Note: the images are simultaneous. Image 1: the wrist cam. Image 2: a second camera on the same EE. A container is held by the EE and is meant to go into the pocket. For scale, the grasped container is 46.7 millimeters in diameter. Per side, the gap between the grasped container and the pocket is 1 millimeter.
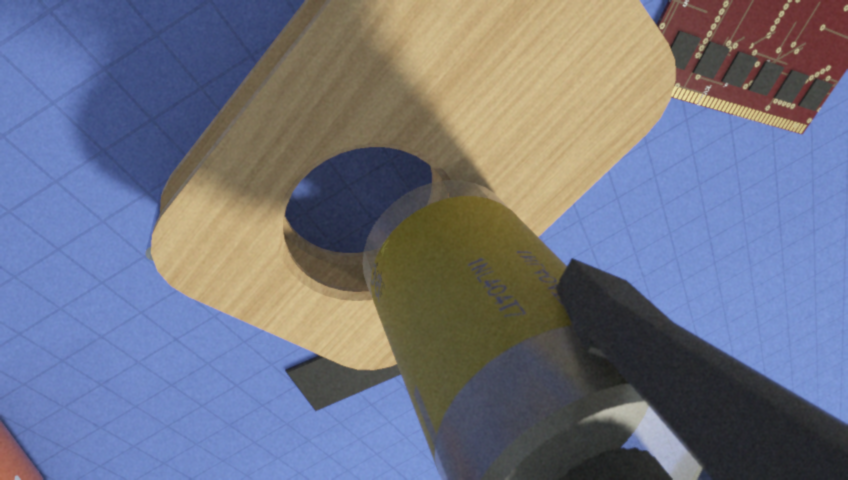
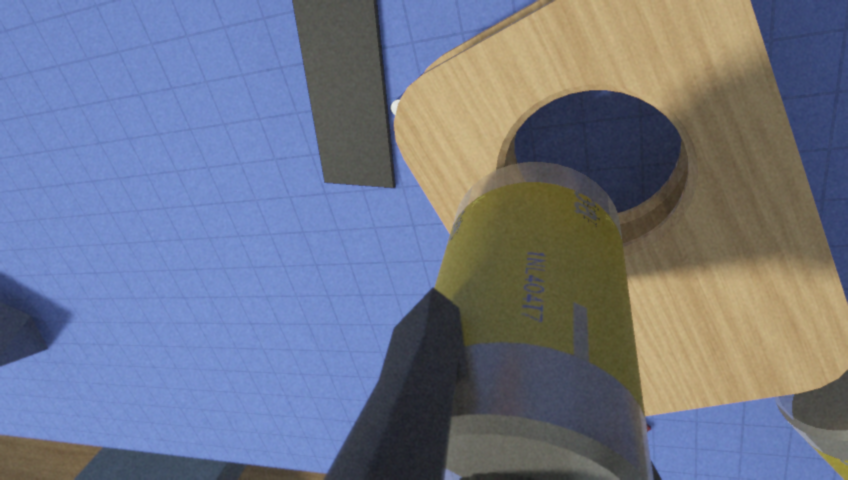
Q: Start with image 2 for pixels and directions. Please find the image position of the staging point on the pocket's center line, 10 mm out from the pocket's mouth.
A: (589, 196)

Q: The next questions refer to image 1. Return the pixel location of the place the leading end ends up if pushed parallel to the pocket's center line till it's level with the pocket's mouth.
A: (435, 244)

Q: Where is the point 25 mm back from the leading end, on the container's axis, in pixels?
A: (470, 298)

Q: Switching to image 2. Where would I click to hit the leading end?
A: (534, 230)

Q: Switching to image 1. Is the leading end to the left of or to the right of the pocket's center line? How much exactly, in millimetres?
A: right, 15 mm

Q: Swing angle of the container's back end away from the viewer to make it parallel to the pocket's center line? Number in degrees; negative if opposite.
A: 4

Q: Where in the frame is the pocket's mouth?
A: (371, 228)

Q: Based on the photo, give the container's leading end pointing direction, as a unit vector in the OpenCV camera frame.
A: [-0.29, -0.47, 0.83]

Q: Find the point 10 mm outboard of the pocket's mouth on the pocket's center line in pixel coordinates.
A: (378, 248)

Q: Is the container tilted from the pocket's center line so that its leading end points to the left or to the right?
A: left

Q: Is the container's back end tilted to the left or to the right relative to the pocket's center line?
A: right

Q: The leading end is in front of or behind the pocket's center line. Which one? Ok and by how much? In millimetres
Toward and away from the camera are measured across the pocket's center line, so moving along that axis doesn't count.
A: behind, 14 mm

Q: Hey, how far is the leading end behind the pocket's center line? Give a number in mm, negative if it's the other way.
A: 14

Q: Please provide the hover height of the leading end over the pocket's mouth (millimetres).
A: 4 mm

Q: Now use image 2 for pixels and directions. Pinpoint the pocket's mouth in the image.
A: (591, 180)

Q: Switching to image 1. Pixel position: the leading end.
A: (439, 251)

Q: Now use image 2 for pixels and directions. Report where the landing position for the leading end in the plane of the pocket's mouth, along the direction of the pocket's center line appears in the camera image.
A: (536, 224)

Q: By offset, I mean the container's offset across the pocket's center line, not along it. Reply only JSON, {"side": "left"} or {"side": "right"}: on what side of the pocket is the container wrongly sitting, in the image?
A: {"side": "left"}
